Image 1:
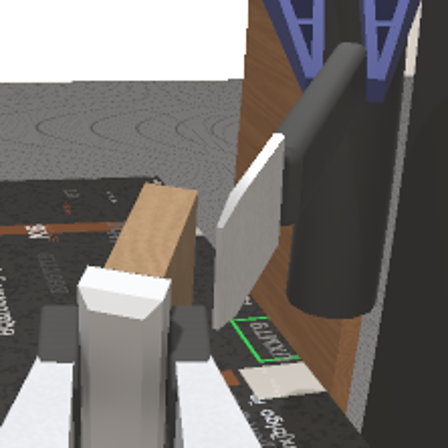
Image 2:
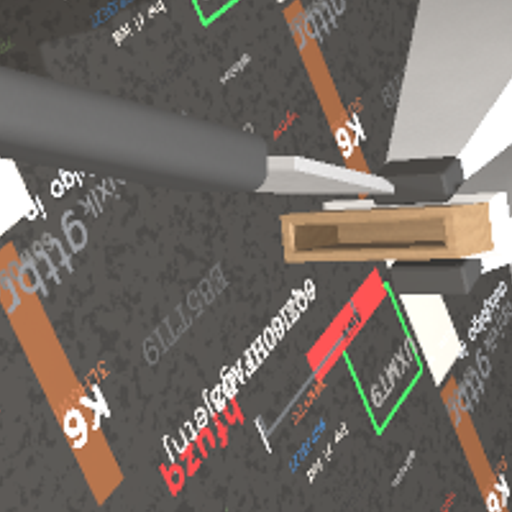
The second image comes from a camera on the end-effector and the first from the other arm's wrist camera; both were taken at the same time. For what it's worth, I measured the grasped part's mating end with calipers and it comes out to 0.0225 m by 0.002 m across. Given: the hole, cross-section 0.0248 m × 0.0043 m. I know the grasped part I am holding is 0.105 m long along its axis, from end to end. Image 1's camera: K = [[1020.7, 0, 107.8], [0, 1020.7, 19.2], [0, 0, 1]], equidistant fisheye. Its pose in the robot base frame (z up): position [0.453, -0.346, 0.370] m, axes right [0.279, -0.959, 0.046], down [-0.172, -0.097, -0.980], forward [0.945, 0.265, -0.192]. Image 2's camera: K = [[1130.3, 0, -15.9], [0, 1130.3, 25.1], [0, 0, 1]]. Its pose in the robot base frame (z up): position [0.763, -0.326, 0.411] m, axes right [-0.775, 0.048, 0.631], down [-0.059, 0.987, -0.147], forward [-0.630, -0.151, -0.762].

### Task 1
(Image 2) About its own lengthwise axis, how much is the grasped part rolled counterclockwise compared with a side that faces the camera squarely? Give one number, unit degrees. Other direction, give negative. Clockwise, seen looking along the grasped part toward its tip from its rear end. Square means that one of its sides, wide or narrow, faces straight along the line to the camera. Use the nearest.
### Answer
12
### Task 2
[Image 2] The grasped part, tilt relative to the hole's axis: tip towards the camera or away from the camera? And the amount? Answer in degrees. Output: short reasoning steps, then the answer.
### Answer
If it were straight, the grasped part would be seen about 21° from end-on
It's seen about 28° from end-on
Its rear end leans 28 - 21 = 7° away from the camera, so its tip points towards the camera
Answer: towards, 7 degrees
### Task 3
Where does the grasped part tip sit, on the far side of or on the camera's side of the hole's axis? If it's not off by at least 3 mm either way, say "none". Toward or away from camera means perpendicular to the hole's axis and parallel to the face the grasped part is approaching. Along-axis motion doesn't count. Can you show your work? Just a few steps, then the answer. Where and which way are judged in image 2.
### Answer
Image 2: tip at [340, 190], hole at [364, 235]
Image 1: tip at [217, 280], hole at [168, 263]
Let g be the gap along the axis, d the offset away from image 2's camera, and s the offset downward in image 2
s ≈ -7.7 mm
In image 2 it looks 2.2 mm out along the axis: 0.34 g + 0.94 d + 0.05 s = 2.2
In image 1 it looks 0.4 mm out along the axis: 0.63 g - 0.76 d - 0.16 s = 0.4
Solving: g = 1.4 mm, d = 2.2 mm
Answer: none
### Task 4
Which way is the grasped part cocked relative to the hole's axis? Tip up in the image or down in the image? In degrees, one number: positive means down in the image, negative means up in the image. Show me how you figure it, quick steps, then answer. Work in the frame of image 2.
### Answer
Tip at [340, 190]
50 mm back along its center line: [161, 150]
If it were straight, that would be at [199, 199]
The difference has a component of 54.1 px up in the image
At about 7.57 px/mm, that's 54.1 / 7.57 = 7.1 mm
Its rear end leans asin(7.1 / 50) = 8° that way, so its tip points down in the image
Answer: 8
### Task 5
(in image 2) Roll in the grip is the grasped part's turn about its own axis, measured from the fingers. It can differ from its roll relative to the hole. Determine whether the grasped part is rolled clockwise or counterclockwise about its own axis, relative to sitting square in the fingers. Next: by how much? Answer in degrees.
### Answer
counterclockwise, 1 degree
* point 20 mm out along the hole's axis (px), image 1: [196, 195]
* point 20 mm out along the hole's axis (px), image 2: [317, 242]
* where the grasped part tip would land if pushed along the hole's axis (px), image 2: [343, 190]
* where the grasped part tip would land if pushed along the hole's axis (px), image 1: [215, 285]
